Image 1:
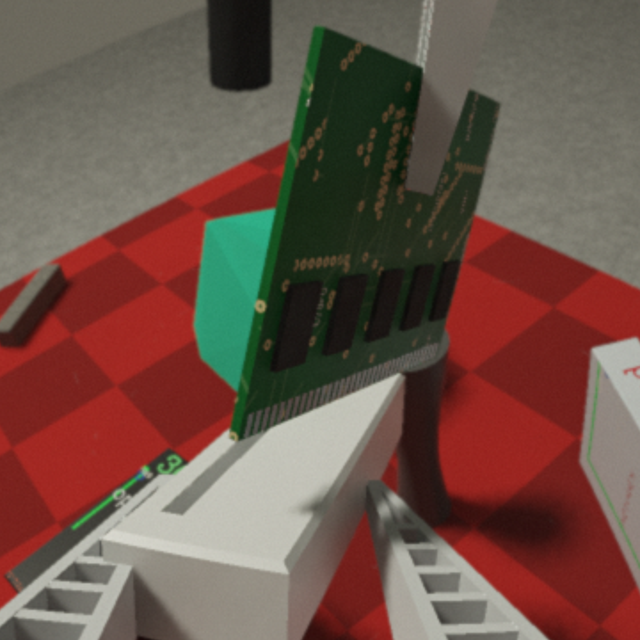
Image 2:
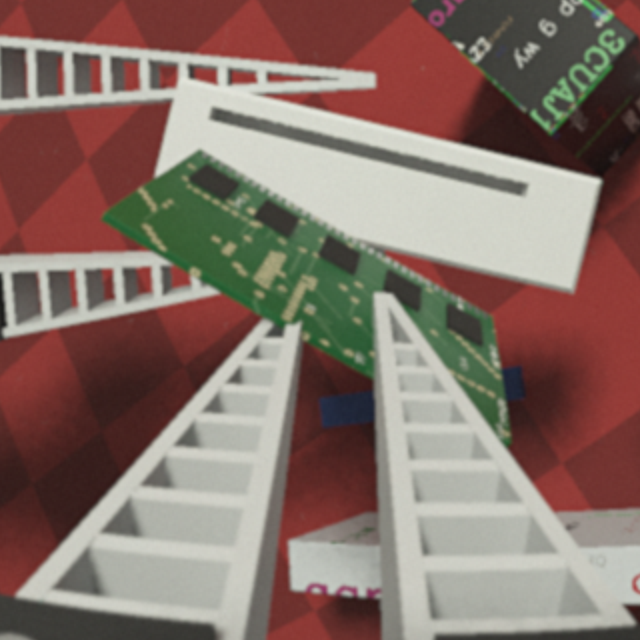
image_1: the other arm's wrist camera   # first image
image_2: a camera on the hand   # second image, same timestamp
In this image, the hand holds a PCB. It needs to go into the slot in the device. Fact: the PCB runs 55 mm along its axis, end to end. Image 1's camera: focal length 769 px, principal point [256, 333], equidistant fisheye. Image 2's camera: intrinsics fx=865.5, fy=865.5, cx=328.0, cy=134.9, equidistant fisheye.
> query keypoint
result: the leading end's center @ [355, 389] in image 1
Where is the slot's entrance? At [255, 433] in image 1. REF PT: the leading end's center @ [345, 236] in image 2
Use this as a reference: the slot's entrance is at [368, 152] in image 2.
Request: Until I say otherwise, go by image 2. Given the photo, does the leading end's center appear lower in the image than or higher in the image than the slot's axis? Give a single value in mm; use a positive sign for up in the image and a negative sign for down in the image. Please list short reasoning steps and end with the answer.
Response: Leading end at [345, 236], slot at [368, 152]
Gap along the axis ≈ 10.4 mm
Pushed straight in, it lands at [346, 233]
Its miss has a component of 80.8 px down in the image
Scale that way ≈ 4.49 px/mm
Offset = 80.8 / 4.49 = 18.0 mm
Final answer: -18.0
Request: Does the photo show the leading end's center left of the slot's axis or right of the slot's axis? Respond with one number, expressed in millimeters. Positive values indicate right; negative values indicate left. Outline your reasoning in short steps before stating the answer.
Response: Leading end at [345, 236], slot at [368, 152]
Gap along the axis ≈ 10.4 mm
Pushed straight in, it lands at [346, 233]
Its miss has a component of 22.1 px left
Scale that way ≈ 4.49 px/mm
Offset = 22.1 / 4.49 = 4.9 mm
Final answer: -4.9
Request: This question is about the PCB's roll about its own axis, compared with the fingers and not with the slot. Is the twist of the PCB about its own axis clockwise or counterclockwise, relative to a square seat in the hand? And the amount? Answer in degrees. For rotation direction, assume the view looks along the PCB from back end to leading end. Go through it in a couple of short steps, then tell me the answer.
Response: Across its leading end, its midline runs from [204, 154] to [484, 315]
Square in the fingers, that would run from [186, 224] to [509, 246]
So it's rolled about 27° clockwise
Final answer: 27 deg clockwise
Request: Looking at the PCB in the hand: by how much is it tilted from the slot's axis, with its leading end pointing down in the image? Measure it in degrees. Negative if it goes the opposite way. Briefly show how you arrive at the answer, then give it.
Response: Leading end at [345, 236]
50 mm back along its center line: [311, 324]
If it were straight, that would be at [335, 263]
The difference has a component of 62.6 px down in the image
At about 6.37 px/mm, that's 62.6 / 6.37 = 9.8 mm
Its back end leans asin(9.8 / 50) = 11° that way, so its leading end points up in the image
Final answer: -11
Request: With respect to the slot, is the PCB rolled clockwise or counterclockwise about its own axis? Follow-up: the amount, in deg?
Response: 16 deg clockwise
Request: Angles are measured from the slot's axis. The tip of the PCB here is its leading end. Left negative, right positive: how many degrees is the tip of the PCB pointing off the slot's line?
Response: 4°
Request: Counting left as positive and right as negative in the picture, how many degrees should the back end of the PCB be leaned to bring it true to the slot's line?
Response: -4°
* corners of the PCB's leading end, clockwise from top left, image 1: [234, 436], [427, 356], [434, 358], [243, 440]
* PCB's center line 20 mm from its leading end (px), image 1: [383, 280]
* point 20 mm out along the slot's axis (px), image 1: [256, 327]
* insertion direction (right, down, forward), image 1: [-0.01, 0.98, 0.21]
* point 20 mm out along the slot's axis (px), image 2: [368, 150]
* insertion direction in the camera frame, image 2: [0.05, 0.04, 1.00]
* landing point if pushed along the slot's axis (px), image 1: [353, 445]
